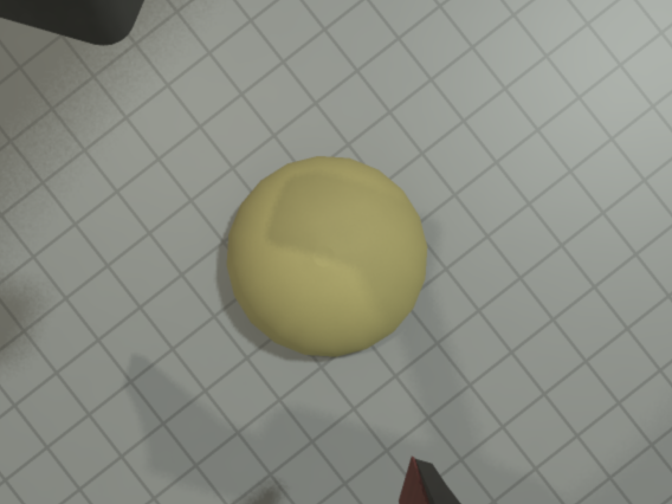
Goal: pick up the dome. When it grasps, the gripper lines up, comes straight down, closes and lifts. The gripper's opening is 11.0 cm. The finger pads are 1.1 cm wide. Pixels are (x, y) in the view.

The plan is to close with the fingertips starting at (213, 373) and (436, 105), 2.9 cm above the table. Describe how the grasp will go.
It slips out of the fingers as they lift.
